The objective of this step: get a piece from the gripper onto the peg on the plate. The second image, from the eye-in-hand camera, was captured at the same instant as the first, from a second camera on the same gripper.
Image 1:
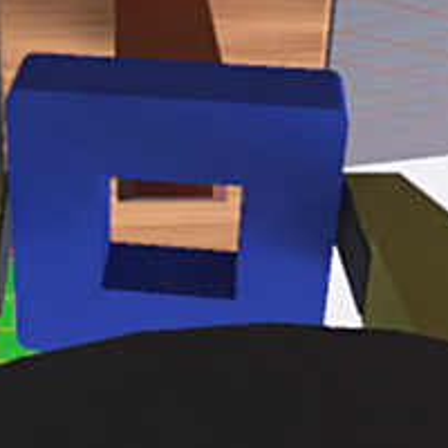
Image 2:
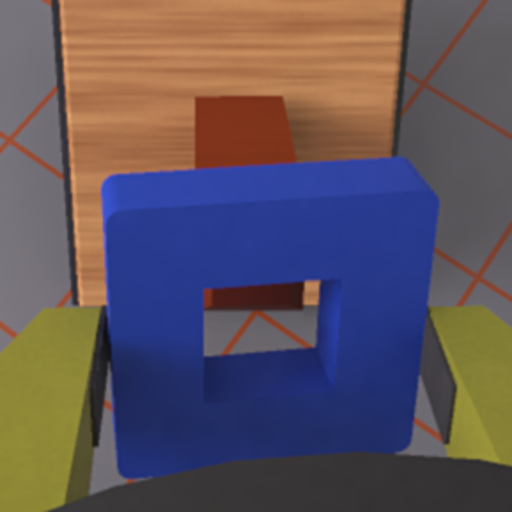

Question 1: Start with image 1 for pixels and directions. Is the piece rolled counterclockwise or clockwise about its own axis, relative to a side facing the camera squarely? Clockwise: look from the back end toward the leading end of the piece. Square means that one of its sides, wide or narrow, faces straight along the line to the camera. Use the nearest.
Counterclockwise
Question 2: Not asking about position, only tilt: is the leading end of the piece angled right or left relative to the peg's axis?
Right
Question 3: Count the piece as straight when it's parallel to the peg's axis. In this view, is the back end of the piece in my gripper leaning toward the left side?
Yes
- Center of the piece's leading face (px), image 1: [175, 193]
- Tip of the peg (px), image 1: [174, 165]
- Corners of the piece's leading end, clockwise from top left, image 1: [20, 49], [344, 68], [315, 323], [31, 299]
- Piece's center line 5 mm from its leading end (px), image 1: [171, 220]
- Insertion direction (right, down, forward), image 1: [-0.01, -0.45, 0.89]
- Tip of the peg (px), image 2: [251, 273]
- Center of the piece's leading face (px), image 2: [256, 299]
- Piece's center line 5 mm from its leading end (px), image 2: [265, 324]
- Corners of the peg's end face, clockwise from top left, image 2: [212, 238], [291, 238], [288, 305], [211, 306]
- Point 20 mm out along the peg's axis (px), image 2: [261, 377]
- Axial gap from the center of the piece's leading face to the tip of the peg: 5.7 mm
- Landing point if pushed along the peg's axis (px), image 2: [253, 272]
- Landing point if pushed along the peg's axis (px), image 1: [172, 165]
